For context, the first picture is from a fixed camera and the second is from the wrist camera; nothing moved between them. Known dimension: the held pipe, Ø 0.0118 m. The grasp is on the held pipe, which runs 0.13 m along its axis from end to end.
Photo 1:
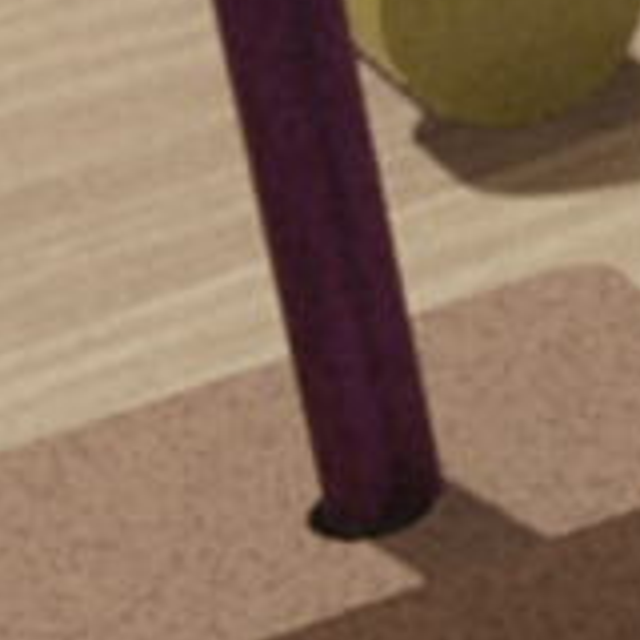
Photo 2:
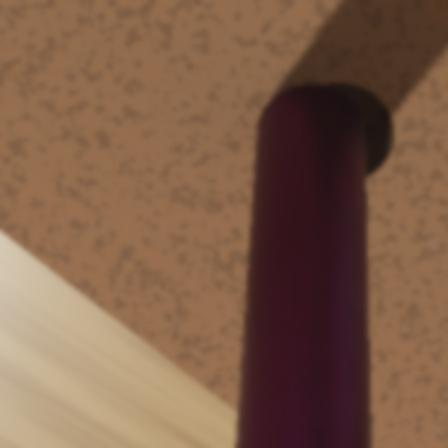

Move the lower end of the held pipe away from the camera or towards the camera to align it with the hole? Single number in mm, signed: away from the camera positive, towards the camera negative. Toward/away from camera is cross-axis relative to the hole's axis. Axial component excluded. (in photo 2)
0.1

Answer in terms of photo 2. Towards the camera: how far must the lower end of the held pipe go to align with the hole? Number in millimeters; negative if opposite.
-0.1
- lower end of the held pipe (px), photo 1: x=383, y=492
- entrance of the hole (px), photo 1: x=370, y=508
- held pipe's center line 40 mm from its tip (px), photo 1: x=300, y=104
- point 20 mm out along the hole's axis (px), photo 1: x=328, y=319
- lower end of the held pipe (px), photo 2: x=311, y=134
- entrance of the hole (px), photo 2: x=338, y=134
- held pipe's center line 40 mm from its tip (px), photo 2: x=305, y=370
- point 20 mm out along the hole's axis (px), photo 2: x=337, y=242
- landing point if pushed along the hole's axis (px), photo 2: x=311, y=133
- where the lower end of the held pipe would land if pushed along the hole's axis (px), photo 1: x=383, y=493
